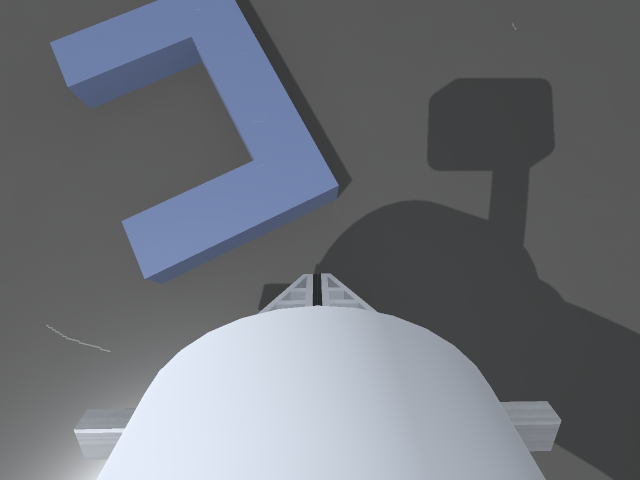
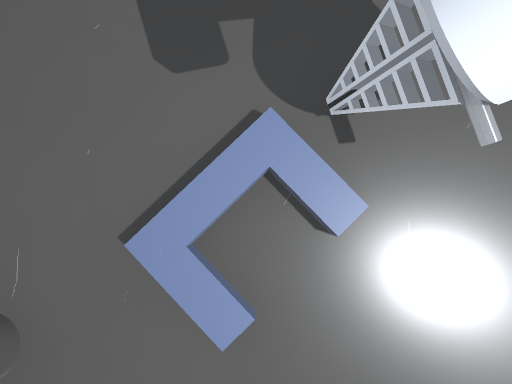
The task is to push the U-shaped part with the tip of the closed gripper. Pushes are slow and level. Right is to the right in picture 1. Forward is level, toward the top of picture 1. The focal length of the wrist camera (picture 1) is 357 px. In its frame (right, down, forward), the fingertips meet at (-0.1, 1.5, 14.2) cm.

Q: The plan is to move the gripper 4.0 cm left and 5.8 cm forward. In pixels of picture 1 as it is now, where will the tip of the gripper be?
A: (225, 146)

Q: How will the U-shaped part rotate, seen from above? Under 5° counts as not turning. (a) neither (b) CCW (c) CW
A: a
